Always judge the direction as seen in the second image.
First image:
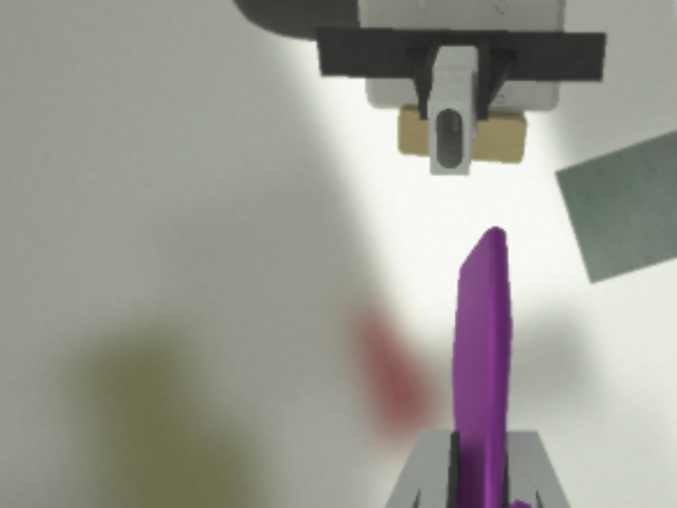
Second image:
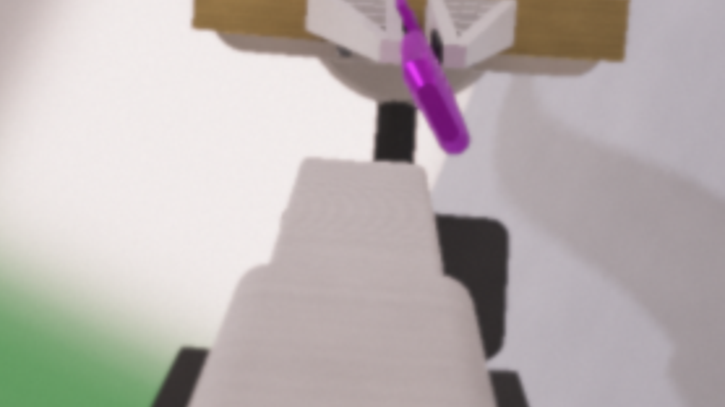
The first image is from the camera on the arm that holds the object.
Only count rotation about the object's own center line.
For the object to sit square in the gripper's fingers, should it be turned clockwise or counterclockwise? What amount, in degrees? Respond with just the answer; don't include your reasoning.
32° clockwise
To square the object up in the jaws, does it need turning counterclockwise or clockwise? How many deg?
32° clockwise
